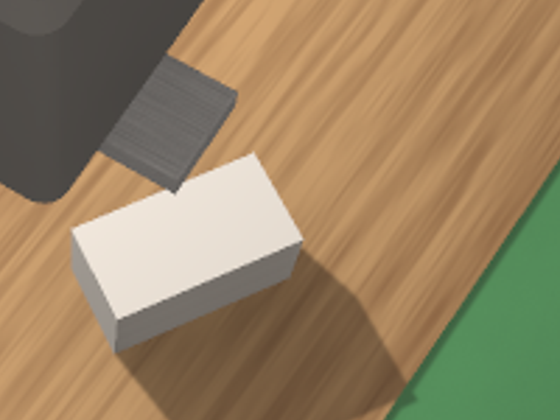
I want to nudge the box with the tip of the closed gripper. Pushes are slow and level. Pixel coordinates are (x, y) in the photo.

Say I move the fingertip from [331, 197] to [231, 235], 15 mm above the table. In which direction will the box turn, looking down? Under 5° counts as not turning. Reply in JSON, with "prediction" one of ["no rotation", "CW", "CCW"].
{"prediction": "no rotation"}
